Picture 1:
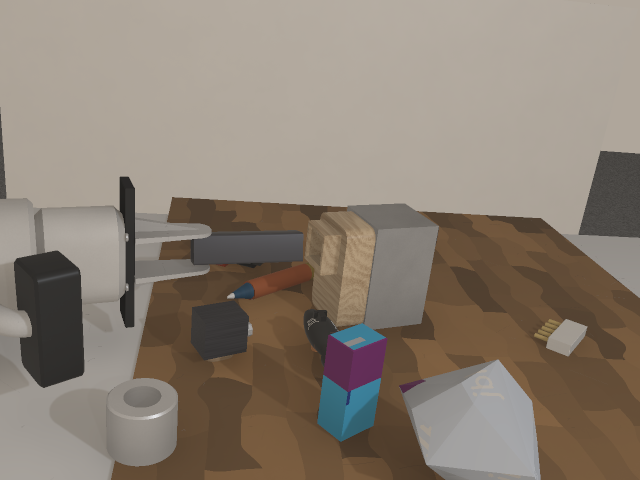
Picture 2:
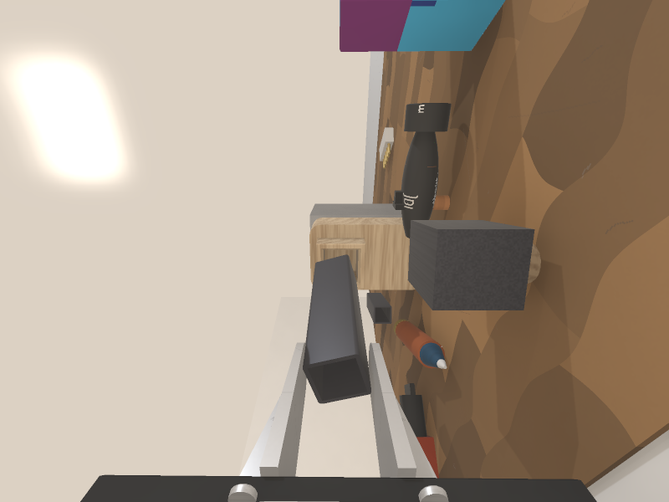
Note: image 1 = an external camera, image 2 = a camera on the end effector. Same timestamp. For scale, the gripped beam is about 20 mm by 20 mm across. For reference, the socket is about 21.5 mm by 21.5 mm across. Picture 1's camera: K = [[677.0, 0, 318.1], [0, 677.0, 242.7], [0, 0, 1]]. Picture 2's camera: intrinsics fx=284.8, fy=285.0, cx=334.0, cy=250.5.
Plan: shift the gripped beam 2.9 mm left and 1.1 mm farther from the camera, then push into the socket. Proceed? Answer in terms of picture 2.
Not yet. That move goes the wrong way. Swing the gripped beam's tail end 7° closer to the camera, pivoting on its tip. Twist it 16° clockwise, as seen from its tail end. Shift the gripped beam 2.9 mm right and 1.1 mm farther from the camera. Then push it straight in.

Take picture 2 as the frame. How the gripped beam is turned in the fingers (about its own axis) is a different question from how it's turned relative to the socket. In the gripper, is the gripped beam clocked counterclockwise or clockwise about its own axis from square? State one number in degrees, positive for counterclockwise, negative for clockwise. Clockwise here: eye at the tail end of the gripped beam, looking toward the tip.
16

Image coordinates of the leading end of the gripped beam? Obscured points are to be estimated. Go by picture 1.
[299, 245]

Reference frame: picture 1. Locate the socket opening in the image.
[314, 247]

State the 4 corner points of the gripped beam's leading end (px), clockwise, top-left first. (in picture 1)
[295, 229], [303, 232], [303, 261], [295, 257]

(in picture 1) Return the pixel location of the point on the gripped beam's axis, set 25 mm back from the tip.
[264, 246]

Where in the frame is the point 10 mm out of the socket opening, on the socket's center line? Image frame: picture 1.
[301, 248]

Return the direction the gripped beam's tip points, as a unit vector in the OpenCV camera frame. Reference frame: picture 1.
[0.96, -0.03, 0.29]

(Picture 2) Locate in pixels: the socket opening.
[340, 267]

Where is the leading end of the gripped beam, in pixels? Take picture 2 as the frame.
[336, 273]

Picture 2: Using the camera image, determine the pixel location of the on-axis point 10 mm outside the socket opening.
[341, 273]

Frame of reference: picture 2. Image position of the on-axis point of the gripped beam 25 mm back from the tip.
[336, 298]

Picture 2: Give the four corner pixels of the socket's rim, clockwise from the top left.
[323, 250], [358, 250], [357, 282], [323, 282]

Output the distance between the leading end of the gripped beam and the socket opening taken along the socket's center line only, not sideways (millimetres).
12.2

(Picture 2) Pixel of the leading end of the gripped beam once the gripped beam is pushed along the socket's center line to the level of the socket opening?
[336, 265]

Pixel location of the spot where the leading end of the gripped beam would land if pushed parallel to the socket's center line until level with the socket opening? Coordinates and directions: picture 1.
[315, 244]
